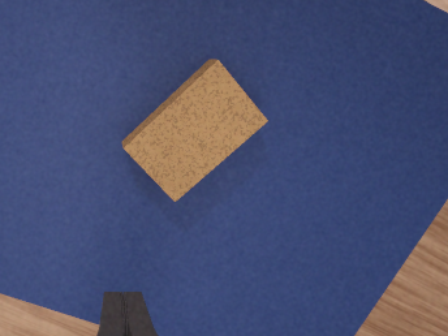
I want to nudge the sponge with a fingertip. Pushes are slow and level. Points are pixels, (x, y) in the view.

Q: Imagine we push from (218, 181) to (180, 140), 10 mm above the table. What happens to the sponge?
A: It slides, and turns clockwise by about 30° (seen from above).
